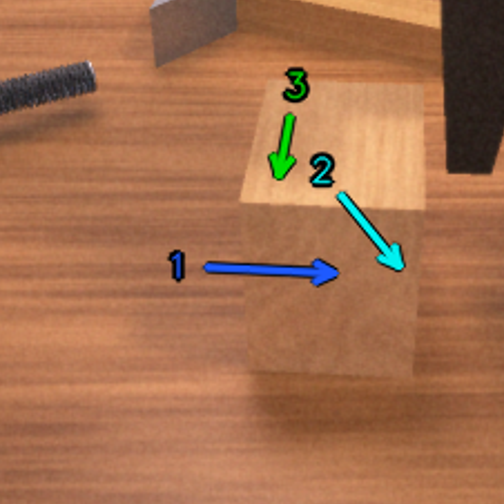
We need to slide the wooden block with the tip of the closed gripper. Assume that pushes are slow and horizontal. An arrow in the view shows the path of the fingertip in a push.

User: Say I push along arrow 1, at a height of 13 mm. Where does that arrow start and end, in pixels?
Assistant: From [207, 267] to [333, 273]

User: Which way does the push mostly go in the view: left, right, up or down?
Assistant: right

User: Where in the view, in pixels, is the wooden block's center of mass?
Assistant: [338, 224]

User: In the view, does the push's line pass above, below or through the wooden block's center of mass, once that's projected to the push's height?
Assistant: Through it

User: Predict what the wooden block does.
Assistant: It slides along with almost no turn.
